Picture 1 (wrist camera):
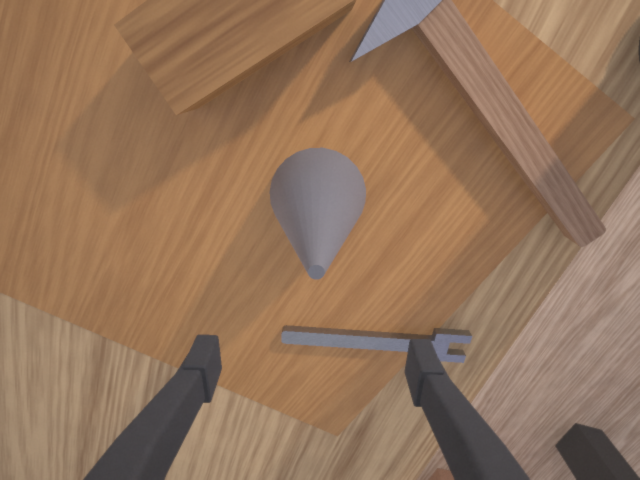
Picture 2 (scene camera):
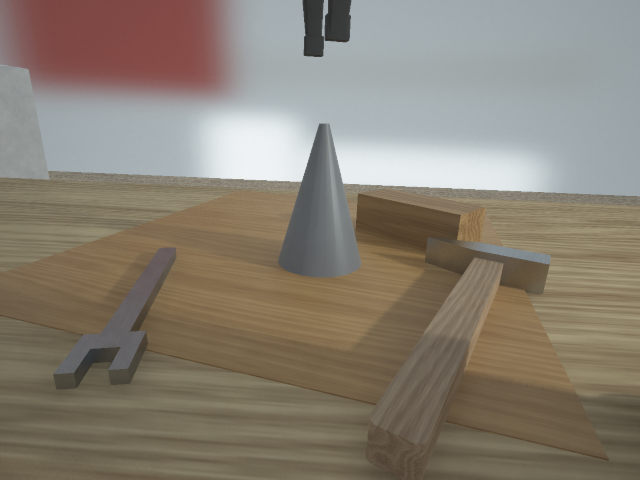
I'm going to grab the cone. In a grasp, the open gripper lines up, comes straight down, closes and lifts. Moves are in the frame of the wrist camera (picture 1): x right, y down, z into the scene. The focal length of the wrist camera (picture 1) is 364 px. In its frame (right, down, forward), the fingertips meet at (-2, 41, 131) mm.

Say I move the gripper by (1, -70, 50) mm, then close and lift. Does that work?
No
